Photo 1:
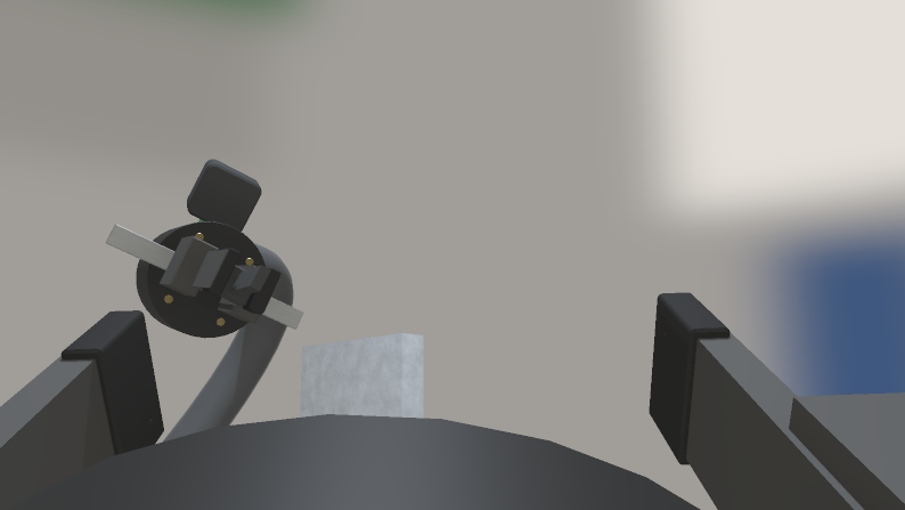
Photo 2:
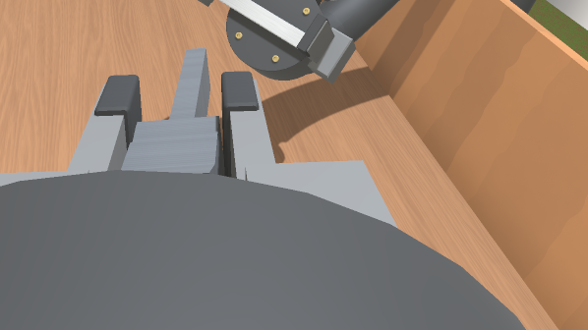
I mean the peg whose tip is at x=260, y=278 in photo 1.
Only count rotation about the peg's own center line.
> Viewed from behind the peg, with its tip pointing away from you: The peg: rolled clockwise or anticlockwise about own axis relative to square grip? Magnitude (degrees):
Anticlockwise, 4.4°
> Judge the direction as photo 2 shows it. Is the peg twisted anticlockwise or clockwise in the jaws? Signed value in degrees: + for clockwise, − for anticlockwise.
-4.4
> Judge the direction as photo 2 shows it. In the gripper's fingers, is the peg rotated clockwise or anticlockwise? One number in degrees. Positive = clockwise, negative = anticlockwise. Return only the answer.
-4.4
